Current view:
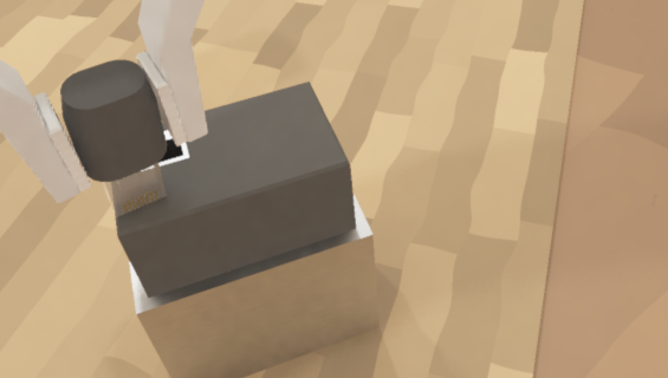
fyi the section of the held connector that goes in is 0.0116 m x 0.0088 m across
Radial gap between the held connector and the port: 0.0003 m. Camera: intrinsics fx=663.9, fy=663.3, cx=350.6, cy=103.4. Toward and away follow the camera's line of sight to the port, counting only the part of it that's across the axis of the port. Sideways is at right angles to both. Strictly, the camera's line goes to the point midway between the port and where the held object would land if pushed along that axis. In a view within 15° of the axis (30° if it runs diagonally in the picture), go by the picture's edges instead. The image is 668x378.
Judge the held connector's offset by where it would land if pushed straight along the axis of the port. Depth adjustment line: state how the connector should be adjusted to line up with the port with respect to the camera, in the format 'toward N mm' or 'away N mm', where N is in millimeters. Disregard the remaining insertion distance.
away 12 mm
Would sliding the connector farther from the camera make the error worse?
No
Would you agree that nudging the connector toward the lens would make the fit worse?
Yes
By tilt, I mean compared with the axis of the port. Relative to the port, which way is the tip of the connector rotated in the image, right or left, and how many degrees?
Left, 4 degrees
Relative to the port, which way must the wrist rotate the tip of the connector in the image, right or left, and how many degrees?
Right, 4 degrees
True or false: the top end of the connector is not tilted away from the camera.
True
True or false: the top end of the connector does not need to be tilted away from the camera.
False
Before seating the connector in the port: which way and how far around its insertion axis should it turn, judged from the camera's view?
clockwise 13°
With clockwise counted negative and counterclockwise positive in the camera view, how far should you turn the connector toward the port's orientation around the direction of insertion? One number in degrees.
-13°
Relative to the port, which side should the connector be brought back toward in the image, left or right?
Right
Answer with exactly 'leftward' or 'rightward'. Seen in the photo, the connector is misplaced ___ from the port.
leftward
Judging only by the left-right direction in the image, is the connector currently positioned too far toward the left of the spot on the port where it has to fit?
Yes
